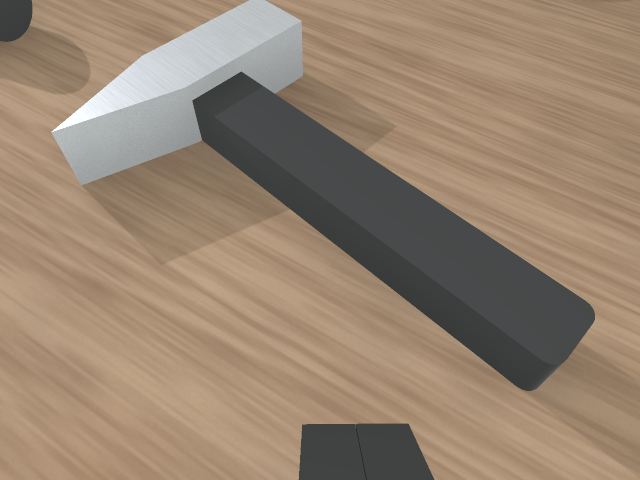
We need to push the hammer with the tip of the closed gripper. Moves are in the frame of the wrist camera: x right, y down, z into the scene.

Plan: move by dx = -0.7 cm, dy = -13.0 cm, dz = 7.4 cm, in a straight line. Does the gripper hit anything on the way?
Yes.

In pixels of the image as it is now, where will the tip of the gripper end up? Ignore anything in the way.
(326, 46)
